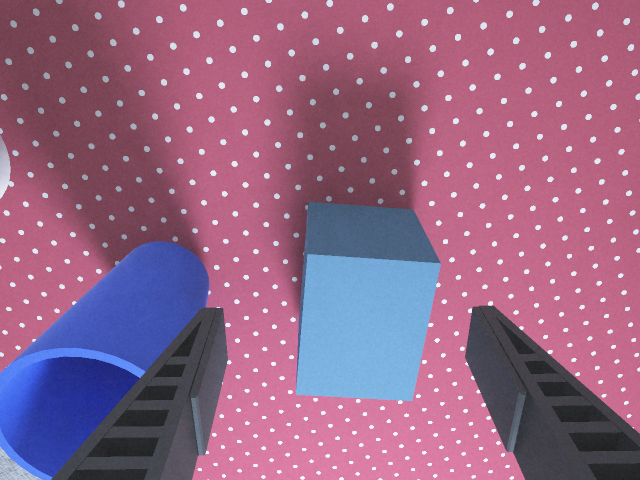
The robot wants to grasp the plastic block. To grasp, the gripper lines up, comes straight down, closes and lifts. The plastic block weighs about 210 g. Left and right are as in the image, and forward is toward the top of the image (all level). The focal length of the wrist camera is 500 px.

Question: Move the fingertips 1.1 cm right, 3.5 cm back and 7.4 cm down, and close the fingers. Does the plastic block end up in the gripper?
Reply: Yes.

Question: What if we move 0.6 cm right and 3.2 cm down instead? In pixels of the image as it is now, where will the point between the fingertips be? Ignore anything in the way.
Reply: (357, 278)

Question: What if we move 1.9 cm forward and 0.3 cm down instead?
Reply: (348, 272)
